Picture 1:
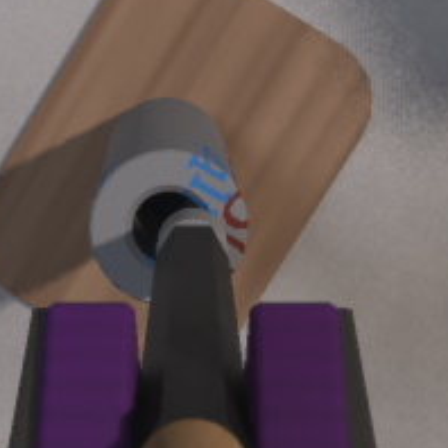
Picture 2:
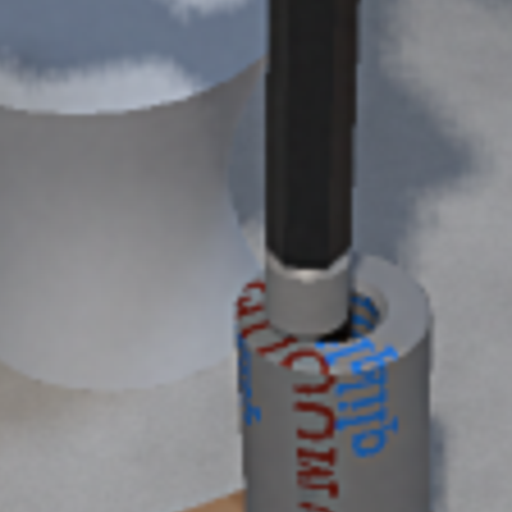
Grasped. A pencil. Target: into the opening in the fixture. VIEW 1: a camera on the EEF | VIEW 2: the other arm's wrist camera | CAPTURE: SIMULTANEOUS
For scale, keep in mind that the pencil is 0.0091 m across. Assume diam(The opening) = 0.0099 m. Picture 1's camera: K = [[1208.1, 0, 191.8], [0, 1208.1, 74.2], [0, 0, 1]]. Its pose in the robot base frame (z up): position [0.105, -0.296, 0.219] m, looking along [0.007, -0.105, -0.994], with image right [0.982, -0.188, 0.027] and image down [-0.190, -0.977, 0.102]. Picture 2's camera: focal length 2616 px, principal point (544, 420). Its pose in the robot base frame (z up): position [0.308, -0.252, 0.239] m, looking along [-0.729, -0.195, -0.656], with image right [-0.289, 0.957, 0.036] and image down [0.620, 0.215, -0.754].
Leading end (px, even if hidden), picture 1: (192, 240)
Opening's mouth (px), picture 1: (168, 228)
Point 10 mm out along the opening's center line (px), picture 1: (169, 247)
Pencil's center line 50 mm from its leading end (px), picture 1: (192, 351)
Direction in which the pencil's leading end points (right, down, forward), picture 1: [0.00, -0.07, 1.00]
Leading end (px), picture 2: (306, 317)
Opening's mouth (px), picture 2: (333, 308)
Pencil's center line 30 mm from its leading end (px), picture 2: (311, 84)
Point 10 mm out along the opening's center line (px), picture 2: (331, 234)
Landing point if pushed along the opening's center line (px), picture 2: (306, 319)
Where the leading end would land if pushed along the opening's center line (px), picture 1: (192, 239)

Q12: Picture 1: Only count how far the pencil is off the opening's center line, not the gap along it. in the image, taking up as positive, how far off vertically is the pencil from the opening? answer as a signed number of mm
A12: -1.5 mm

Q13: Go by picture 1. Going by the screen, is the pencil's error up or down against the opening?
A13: The error is down on the screen.

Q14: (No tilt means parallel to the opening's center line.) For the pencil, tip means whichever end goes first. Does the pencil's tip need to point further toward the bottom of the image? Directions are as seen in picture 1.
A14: No

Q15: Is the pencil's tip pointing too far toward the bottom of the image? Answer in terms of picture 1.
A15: Yes

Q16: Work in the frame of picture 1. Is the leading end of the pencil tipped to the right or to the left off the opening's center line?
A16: Right

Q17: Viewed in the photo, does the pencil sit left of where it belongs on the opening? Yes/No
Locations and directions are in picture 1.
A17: No

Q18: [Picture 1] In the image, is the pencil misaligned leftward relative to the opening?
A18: No

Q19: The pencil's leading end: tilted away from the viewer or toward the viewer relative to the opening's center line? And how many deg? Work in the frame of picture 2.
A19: 0°
